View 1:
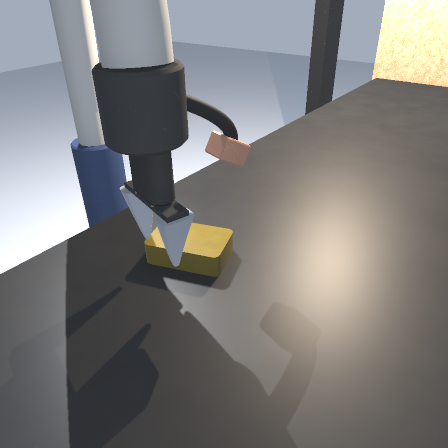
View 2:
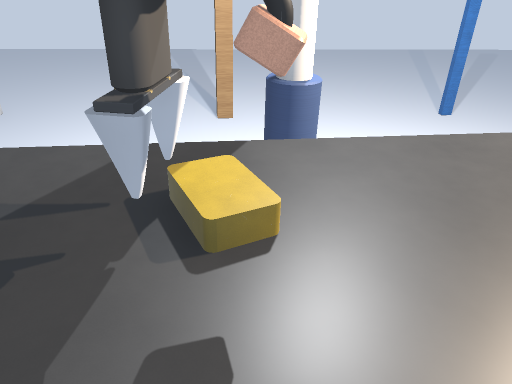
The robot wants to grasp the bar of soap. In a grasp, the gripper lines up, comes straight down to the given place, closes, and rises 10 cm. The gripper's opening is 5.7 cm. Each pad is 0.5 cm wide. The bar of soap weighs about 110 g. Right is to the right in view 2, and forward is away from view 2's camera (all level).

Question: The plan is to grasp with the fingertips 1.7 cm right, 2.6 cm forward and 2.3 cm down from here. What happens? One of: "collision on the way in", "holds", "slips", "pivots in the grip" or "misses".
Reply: slips
